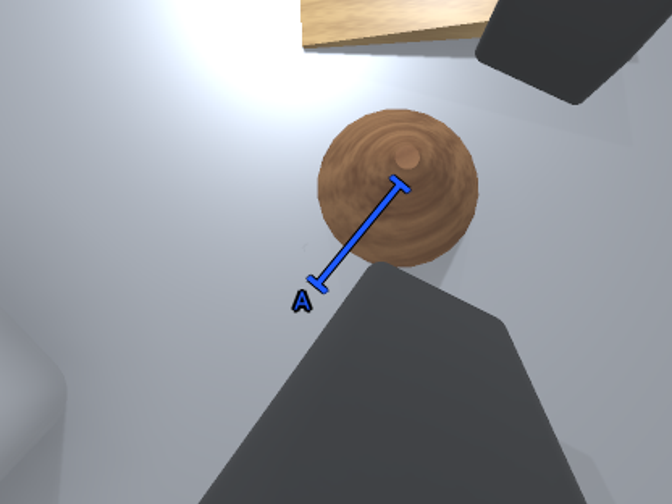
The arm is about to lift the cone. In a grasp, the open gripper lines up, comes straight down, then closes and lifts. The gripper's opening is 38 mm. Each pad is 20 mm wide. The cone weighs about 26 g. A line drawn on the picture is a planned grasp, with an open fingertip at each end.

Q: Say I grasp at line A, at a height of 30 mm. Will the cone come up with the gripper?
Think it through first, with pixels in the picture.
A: Open fingertips: (317, 284) and (400, 184)
Way in: a finger hits the cone at (419, 155).
Answer: No
